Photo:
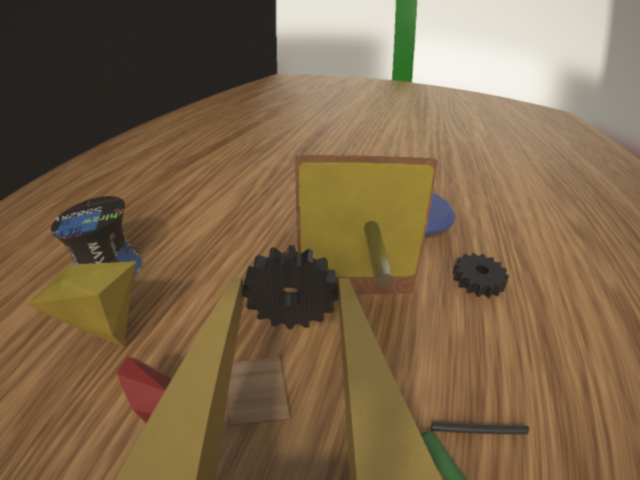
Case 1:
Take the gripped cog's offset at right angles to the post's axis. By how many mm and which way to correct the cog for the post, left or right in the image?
45.8 mm right

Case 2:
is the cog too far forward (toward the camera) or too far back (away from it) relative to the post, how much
too far forward, 4.8 mm

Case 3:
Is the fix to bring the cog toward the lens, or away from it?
Away from the lens, 4.8 mm.

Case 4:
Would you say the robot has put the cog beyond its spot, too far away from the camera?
No
